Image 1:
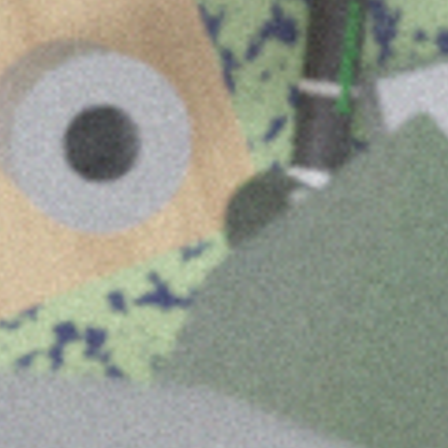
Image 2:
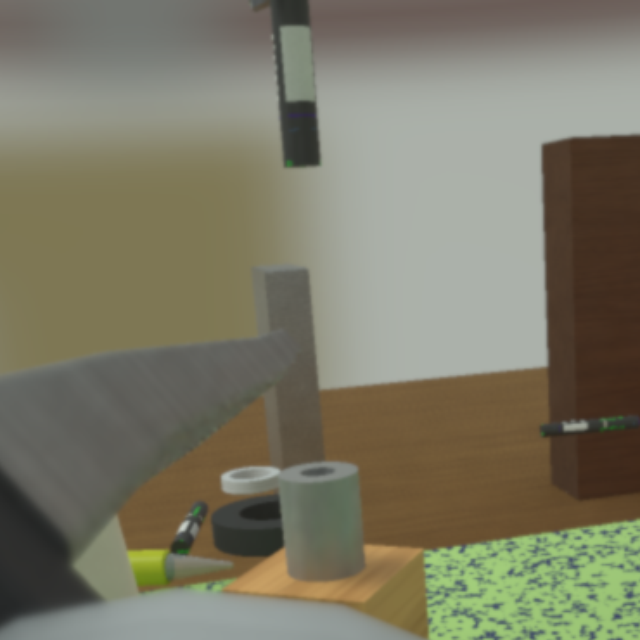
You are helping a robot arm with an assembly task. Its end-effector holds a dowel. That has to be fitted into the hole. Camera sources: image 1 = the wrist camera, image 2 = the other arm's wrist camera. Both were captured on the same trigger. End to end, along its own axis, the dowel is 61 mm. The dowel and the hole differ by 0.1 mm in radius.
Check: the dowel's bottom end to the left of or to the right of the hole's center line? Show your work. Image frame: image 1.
Tip at (271, 221), hole at (102, 143)
Gap along the axis ≈ 69.0 mm
Pushed straight in, it lands at (127, 133)
Its miss has a component of 25.0 px to the right
Scale that way ≈ 9.48 px/mm
Offset = 25.0 / 9.48 = 2.6 mm
Final answer: Right
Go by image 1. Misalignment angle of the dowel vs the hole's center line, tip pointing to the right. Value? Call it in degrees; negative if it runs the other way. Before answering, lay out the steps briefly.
Tip at (271, 221)
10 mm back along its center line: (301, 238)
If it were straight, that would be at (300, 239)
The difference has a component of 0.6 px to the right
At about 12.88 px/mm, that's 0.6 / 12.88 = 0.0 mm
Its back end leans asin(0.0 / 10) = 0° that way
Final answer: 0
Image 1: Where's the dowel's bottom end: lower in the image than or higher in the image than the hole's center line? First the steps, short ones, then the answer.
Tip at (271, 221), hole at (102, 143)
Gap along the axis ≈ 69.0 mm
Pushed straight in, it lands at (127, 133)
Its miss has a component of 9.3 px toward the top of the picture
Scale that way ≈ 9.49 px/mm
Offset = 9.3 / 9.49 = 1.0 mm
Final answer: Higher
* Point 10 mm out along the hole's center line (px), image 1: (117, 154)
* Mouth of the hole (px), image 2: (318, 471)
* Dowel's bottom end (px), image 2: (302, 166)
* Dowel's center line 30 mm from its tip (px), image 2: (290, 18)
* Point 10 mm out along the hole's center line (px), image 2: (314, 430)
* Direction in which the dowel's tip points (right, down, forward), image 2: [0.05, 0.97, 0.24]
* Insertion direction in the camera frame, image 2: [0.06, 0.97, 0.24]
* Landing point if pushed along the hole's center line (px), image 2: (328, 472)
